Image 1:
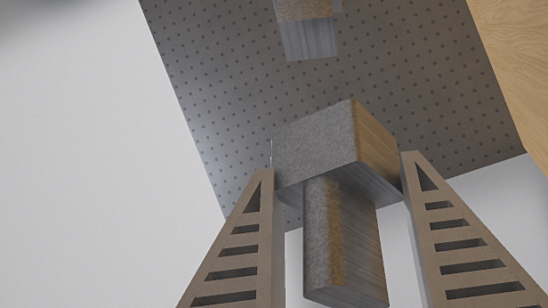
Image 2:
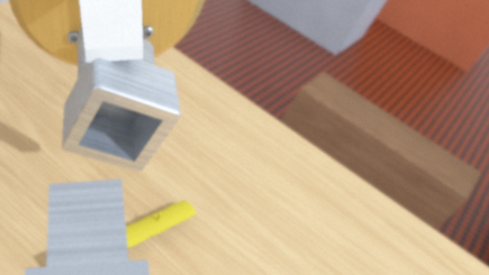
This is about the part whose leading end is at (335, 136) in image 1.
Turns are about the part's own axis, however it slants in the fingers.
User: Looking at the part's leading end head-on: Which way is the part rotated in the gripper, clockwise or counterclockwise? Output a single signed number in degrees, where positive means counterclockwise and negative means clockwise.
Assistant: -27

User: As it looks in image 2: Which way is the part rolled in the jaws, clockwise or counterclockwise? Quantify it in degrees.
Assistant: Clockwise, 27°

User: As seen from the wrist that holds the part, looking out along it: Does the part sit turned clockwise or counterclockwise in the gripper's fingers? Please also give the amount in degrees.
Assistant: Counterclockwise, 27°
